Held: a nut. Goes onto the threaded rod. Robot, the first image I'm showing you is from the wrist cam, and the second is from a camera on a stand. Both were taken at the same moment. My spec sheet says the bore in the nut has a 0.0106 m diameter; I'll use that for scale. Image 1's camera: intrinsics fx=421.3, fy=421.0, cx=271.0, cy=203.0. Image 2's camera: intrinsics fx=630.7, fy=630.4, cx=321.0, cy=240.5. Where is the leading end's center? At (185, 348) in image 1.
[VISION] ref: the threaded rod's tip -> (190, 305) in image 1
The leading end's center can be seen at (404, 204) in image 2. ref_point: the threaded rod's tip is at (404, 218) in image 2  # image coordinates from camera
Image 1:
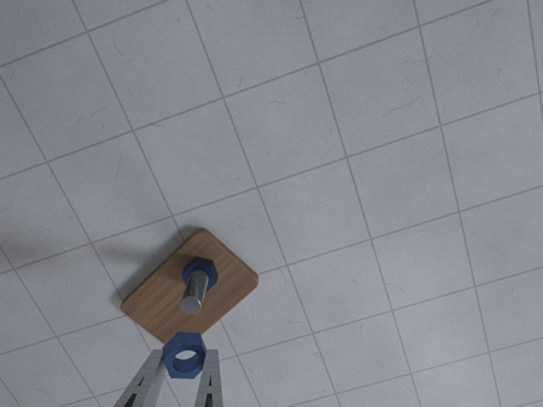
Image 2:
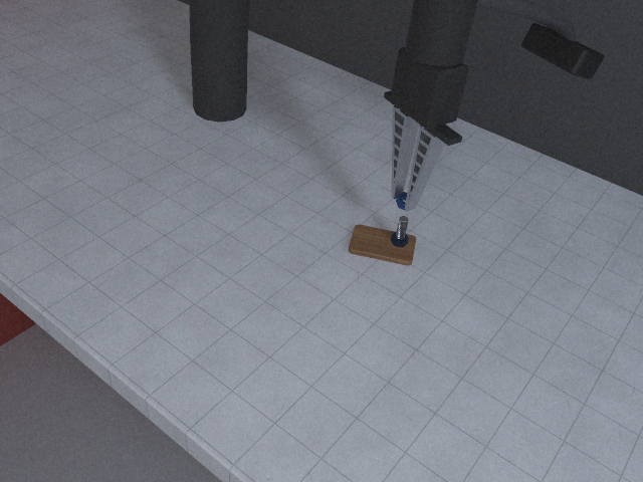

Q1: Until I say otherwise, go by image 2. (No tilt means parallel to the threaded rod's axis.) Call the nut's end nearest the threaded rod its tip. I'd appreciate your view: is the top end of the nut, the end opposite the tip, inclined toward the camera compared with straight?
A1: Yes
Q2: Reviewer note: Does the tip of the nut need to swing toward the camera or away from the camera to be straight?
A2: The tip needs to swing 10° toward the camera.
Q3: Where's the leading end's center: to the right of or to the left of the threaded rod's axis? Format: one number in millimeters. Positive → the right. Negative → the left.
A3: -3.0
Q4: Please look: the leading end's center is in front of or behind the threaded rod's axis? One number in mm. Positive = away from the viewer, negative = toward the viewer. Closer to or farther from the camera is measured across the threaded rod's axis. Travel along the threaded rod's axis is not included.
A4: -5.1
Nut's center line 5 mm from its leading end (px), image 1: (185, 356)
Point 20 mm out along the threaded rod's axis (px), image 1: (181, 333)
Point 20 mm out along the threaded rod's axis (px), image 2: (407, 203)
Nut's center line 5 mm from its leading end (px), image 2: (405, 201)
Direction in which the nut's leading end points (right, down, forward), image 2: [-0.22, 0.58, 0.78]
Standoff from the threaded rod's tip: 22.2 mm
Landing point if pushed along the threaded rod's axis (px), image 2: (400, 221)
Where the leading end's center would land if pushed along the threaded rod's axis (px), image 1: (194, 316)
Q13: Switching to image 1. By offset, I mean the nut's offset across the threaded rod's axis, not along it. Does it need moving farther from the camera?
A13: No.
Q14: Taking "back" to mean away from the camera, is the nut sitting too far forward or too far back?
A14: too far back
